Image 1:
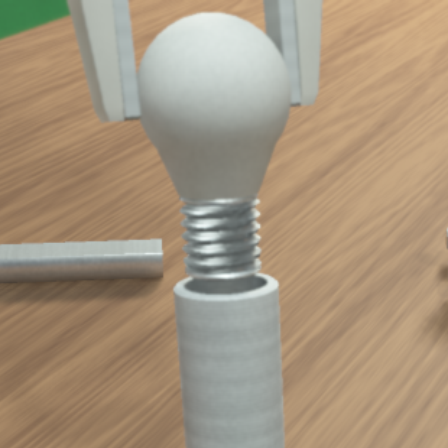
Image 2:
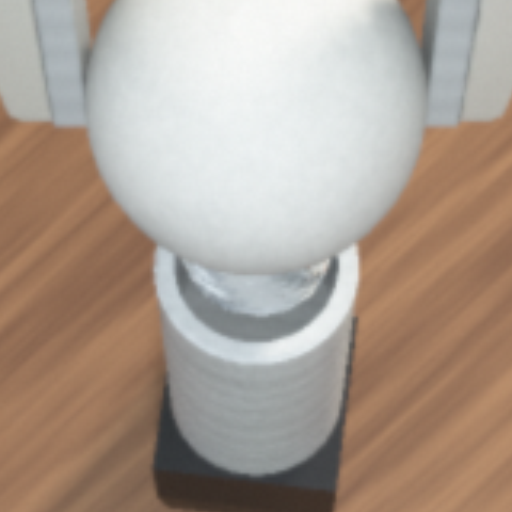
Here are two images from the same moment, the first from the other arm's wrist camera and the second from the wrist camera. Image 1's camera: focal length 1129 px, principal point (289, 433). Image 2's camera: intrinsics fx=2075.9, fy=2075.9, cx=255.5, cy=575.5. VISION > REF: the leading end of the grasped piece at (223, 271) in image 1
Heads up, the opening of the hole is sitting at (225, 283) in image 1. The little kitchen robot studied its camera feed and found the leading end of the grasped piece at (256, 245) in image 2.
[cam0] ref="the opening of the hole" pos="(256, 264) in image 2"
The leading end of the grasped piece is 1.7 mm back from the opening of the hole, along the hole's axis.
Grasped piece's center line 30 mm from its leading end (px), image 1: (211, 64)
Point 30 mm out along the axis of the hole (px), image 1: (213, 76)
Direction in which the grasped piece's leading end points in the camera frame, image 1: [0.03, 0.92, 0.40]
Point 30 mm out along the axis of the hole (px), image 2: (256, 91)
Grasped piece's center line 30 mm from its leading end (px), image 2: (256, 73)
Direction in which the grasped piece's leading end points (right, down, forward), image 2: [0.00, 0.20, 0.98]
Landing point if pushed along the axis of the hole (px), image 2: (256, 253)
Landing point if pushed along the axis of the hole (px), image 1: (223, 282)
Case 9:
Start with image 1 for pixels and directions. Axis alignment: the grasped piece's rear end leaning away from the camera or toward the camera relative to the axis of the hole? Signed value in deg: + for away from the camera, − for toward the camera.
-1
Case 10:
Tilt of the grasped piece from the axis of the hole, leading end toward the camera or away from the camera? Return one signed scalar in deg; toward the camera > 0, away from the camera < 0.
-1
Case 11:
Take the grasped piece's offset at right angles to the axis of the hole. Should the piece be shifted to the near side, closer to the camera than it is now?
Yes
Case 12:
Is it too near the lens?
No
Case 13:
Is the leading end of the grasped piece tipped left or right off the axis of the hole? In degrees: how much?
0°
